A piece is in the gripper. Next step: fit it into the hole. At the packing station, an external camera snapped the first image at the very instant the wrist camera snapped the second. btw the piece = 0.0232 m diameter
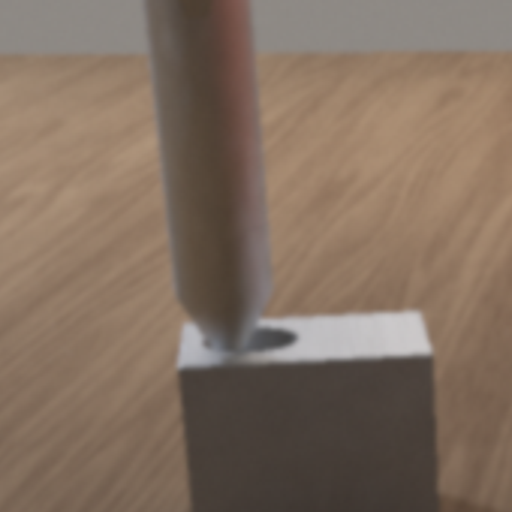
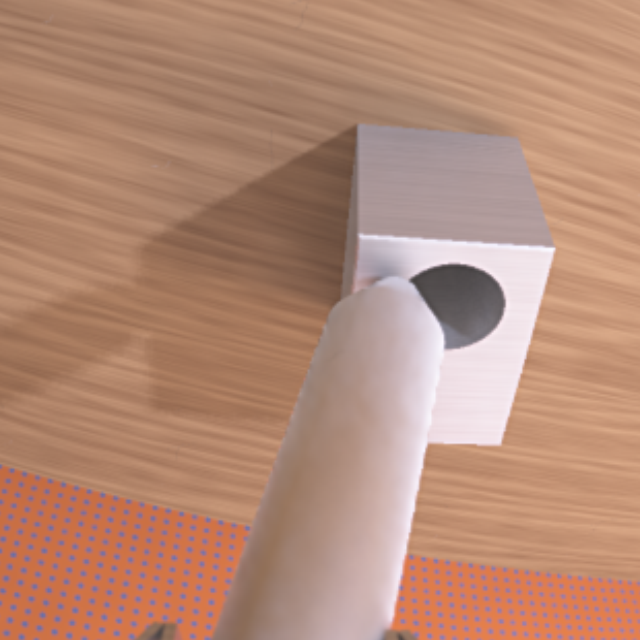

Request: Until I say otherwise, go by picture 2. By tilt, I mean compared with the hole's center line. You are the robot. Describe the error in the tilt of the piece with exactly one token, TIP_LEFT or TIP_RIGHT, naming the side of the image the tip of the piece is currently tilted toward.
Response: TIP_RIGHT

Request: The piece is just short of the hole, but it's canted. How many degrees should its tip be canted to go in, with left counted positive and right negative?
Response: +11°

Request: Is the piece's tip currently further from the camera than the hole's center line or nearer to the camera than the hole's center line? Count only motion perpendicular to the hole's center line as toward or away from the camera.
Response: nearer

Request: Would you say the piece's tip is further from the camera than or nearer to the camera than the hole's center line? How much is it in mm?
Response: 7.4 mm nearer

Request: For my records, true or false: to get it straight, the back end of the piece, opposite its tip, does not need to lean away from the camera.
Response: False

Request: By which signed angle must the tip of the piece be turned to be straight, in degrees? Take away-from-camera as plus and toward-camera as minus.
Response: -2°
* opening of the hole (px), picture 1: (250, 339)
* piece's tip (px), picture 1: (228, 343)
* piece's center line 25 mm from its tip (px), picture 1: (219, 246)
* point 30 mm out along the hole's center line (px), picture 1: (241, 217)
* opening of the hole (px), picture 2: (450, 308)
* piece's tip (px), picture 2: (395, 295)
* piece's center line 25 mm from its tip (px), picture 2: (373, 377)
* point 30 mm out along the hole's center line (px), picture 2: (464, 410)
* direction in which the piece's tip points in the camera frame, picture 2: [0.16, -0.51, 0.84]
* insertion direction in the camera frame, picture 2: [-0.04, -0.54, 0.84]
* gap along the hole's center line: 2.8 mm
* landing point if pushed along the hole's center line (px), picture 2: (395, 286)
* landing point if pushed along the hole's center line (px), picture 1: (229, 354)

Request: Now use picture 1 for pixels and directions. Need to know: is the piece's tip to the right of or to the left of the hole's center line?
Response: left

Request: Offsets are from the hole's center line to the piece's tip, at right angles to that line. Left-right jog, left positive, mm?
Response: -5.3 mm
